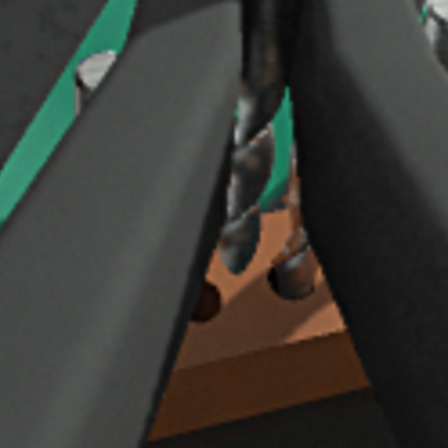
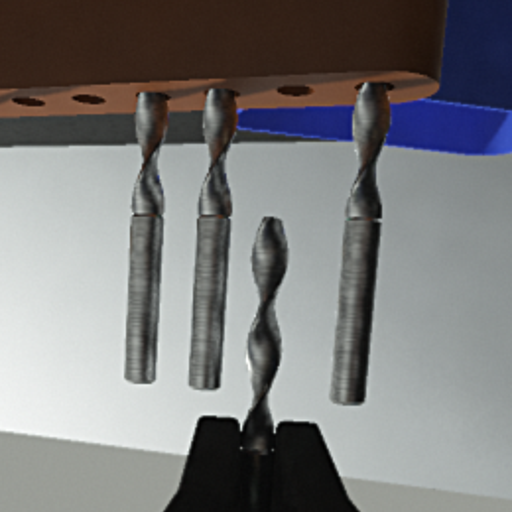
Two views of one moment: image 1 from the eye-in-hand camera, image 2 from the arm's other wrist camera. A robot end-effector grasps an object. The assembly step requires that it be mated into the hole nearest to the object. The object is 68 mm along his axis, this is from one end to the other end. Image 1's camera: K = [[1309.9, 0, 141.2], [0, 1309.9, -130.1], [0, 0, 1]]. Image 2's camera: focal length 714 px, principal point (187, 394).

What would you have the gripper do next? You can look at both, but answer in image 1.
Tilt the object's tail end 3.1 degrees away from the camera, pivoting on its leading end. Shift the object 3.2 mm left and 5.3 mm away from the camera. Then slide it straight in.
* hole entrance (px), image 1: (198, 300)
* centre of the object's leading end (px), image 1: (230, 252)
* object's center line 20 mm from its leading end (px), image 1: (244, 159)
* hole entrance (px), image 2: (295, 90)
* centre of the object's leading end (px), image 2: (272, 219)
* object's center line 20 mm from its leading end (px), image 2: (264, 343)
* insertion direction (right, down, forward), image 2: [0.06, -0.99, -0.14]
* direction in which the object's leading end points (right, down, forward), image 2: [0.06, -0.99, -0.08]
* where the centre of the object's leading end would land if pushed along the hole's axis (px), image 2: (282, 79)
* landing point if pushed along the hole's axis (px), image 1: (218, 342)
